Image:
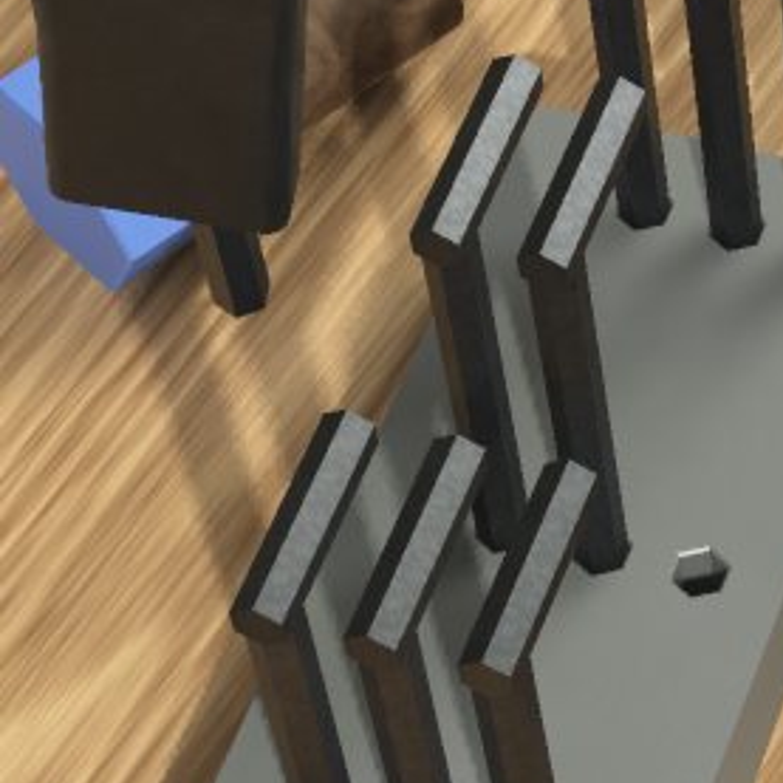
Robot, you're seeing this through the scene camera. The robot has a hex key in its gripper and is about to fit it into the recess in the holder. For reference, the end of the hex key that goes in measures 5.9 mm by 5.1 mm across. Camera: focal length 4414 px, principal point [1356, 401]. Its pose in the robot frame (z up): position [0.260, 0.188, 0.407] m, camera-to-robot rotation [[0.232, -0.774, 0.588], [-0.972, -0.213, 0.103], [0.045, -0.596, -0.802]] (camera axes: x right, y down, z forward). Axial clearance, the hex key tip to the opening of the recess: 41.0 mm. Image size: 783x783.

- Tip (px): [242, 295]
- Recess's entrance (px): [699, 572]
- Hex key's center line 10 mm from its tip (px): [228, 243]
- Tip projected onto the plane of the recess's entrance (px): [303, 531]
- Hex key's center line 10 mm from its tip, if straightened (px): [226, 232]

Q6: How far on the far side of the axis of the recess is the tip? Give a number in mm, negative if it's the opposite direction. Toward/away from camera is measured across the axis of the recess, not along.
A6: 15.1

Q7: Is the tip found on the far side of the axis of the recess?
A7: Yes

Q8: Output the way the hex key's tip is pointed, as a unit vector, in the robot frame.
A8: [0.12, 0.07, -0.99]

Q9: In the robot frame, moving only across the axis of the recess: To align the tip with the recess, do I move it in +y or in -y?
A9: -y

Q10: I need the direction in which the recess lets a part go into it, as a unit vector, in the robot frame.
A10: [0.00, 0.00, -1.00]

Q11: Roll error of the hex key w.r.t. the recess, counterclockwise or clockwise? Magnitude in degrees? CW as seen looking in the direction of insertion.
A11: Counterclockwise, 11 degrees

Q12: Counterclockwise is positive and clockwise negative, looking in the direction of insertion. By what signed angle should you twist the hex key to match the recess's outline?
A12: -11°

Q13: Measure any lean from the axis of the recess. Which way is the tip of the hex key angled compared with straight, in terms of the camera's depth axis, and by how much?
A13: Away from the camera, 8°

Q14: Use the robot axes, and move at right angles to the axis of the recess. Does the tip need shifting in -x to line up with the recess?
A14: No
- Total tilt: 8 degrees
